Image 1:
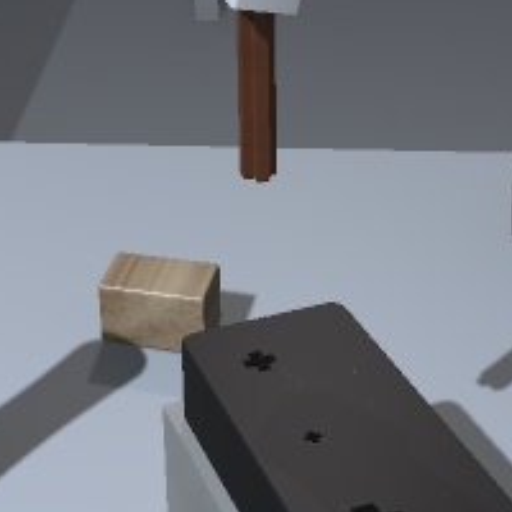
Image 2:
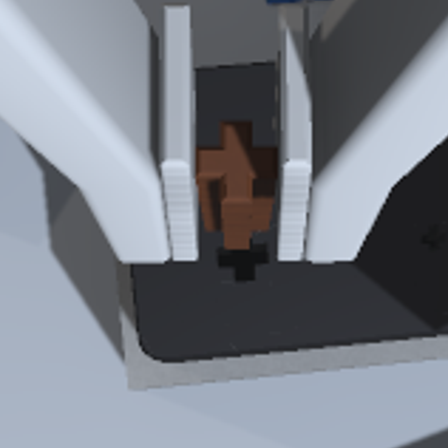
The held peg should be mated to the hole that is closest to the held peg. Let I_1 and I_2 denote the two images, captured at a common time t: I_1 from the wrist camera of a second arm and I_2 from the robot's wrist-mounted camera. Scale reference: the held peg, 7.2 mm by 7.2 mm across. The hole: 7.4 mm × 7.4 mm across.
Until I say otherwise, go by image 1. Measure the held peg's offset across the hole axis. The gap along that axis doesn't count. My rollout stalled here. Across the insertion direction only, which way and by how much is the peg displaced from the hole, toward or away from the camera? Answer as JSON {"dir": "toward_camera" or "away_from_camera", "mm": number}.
{"dir": "away_from_camera", "mm": 1.0}

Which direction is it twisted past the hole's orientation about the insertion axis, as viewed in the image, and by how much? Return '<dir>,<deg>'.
clockwise,5

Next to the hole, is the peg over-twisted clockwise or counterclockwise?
clockwise
